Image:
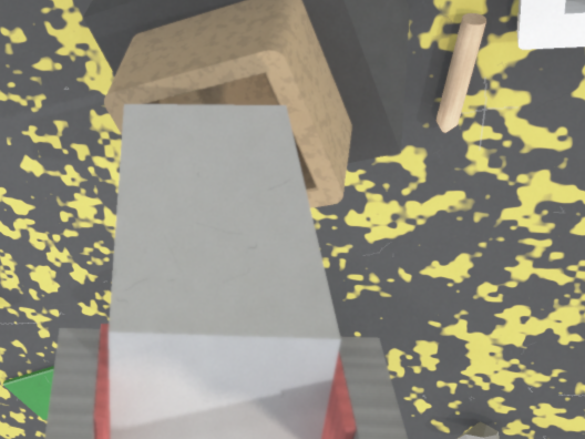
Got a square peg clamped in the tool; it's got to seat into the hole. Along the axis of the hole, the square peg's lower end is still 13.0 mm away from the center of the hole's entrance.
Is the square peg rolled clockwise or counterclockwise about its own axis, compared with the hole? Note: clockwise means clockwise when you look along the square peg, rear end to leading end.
Clockwise
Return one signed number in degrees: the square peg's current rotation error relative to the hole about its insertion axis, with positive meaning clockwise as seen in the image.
26
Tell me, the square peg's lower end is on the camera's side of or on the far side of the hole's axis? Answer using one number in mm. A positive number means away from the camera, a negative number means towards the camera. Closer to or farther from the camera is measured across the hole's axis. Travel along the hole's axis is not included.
-4.3
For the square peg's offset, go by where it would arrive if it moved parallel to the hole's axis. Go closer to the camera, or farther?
Farther.
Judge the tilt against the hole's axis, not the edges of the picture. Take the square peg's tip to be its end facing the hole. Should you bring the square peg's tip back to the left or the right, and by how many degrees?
The right, 12°
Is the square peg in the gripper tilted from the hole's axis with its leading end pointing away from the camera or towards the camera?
Away
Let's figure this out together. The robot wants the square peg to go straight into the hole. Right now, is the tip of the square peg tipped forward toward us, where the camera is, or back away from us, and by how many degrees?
Back away from us, 10 degrees.
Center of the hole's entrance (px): (222, 148)
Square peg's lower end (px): (200, 171)
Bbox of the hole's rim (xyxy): [129, 74, 316, 212]
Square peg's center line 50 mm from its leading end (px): (213, 369)
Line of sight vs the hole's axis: 41 deg
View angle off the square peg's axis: 34 deg
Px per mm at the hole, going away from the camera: 3.8
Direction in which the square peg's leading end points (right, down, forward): [0.08, -0.58, 0.81]
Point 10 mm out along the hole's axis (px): (213, 181)
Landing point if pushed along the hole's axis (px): (213, 129)
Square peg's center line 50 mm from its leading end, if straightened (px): (133, 387)
